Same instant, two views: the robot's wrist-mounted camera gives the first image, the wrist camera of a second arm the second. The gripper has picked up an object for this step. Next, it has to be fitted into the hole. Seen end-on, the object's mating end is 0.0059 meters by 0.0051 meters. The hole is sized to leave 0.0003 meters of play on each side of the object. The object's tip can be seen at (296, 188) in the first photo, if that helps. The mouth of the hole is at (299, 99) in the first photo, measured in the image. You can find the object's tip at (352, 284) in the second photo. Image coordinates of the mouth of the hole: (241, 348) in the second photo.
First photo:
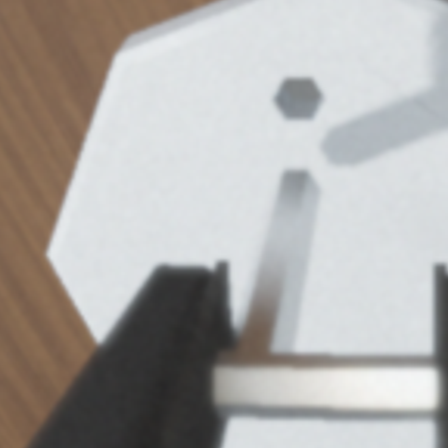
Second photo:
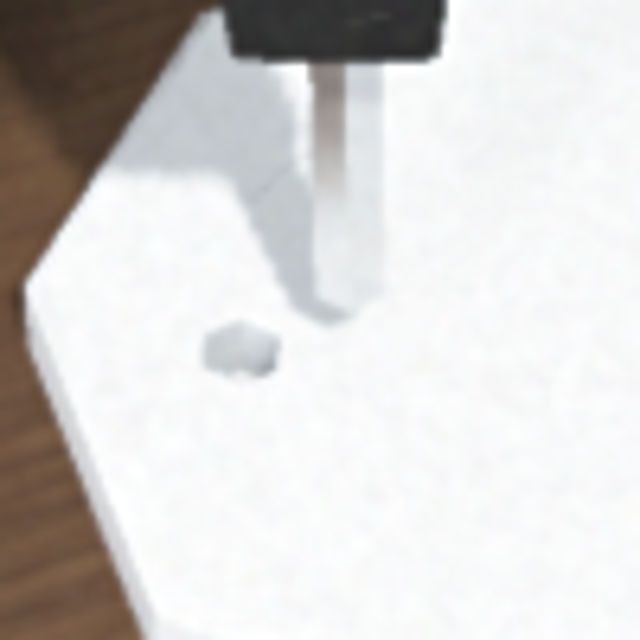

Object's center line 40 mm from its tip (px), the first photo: (257, 364)
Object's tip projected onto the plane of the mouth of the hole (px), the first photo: (303, 159)
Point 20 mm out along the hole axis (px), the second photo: (245, 173)
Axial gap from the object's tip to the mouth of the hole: 8 mm
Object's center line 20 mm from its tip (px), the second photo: (347, 99)

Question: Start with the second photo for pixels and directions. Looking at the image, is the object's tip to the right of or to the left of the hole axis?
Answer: Right

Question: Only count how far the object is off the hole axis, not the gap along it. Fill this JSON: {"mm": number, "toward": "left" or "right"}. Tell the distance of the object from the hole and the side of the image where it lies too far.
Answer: {"mm": 8, "toward": "right"}
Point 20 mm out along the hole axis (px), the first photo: (280, 170)
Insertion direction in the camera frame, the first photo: [0.02, -0.26, 0.96]

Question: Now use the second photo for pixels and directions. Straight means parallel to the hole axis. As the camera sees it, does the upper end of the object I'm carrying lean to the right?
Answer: No
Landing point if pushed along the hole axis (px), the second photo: (348, 350)

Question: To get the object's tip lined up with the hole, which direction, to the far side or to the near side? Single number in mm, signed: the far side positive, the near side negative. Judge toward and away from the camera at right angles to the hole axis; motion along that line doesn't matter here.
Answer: 0
